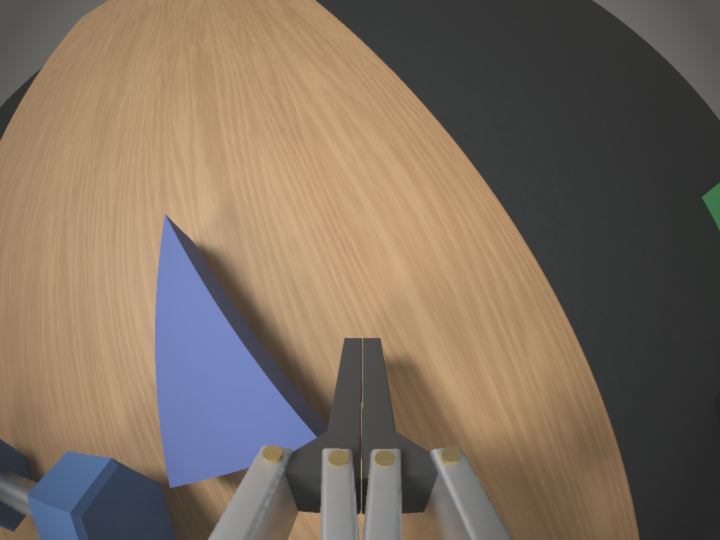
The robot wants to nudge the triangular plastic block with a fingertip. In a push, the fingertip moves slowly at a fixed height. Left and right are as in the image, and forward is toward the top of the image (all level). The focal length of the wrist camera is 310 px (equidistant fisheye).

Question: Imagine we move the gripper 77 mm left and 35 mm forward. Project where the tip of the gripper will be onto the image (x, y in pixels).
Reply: [193, 274]

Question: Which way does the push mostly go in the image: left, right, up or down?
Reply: left

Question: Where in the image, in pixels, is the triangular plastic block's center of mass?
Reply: [217, 375]

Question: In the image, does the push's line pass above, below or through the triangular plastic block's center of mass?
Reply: Above it

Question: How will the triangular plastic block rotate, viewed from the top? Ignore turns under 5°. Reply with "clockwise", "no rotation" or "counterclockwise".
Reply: counterclockwise
